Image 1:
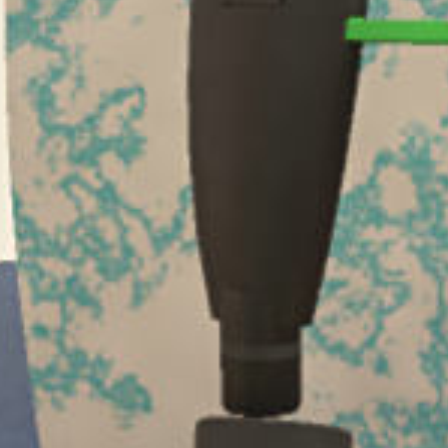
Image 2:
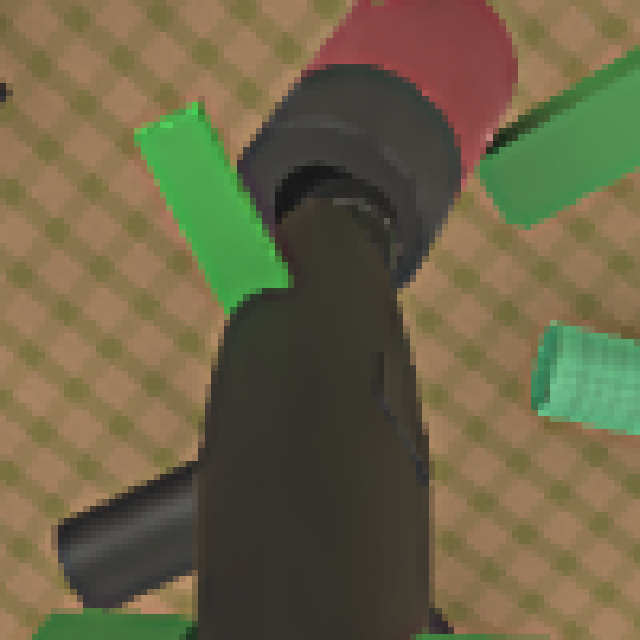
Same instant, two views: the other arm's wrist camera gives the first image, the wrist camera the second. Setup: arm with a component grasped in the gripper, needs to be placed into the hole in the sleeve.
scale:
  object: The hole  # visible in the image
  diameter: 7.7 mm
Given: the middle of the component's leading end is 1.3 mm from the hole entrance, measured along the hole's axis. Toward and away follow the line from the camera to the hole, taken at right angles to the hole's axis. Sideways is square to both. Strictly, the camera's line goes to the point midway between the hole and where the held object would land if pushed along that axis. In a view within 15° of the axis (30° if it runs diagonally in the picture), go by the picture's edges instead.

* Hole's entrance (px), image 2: (327, 216)
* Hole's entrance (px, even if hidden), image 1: (274, 425)
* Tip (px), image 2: (345, 228)
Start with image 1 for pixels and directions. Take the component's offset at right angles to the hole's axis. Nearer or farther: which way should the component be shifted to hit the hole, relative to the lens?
Farther
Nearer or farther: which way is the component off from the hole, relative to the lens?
Nearer
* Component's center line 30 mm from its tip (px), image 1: (273, 48)
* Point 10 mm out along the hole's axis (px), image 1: (283, 311)
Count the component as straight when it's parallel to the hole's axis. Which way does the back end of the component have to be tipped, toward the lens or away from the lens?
Away from the lens
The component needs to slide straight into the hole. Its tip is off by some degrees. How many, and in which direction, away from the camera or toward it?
20.0 degrees, away from the camera.
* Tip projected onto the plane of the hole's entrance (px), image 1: (260, 422)
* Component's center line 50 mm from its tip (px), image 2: (311, 587)
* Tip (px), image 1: (261, 407)
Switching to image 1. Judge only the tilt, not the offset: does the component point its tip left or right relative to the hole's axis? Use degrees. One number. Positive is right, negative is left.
4.7
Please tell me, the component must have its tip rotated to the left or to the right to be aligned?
To the left.
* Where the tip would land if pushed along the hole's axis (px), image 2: (352, 218)
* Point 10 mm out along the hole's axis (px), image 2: (277, 295)
